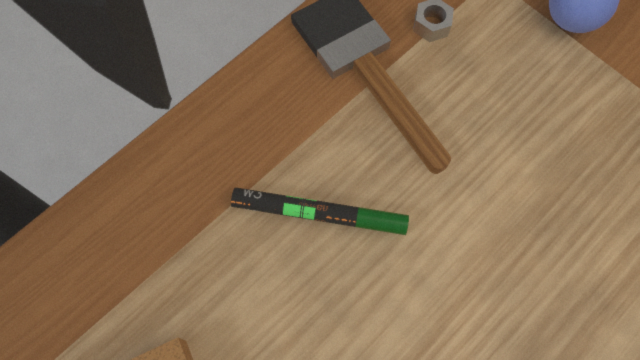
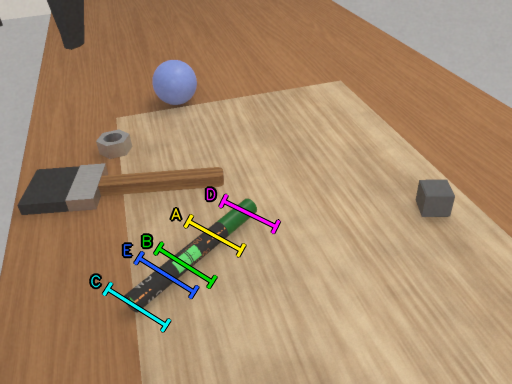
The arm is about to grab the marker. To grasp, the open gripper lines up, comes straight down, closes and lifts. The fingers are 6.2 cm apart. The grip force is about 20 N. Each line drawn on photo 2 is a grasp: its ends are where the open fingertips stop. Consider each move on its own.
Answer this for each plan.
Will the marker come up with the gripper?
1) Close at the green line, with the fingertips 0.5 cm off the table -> Yes.
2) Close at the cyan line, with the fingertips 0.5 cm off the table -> Yes.
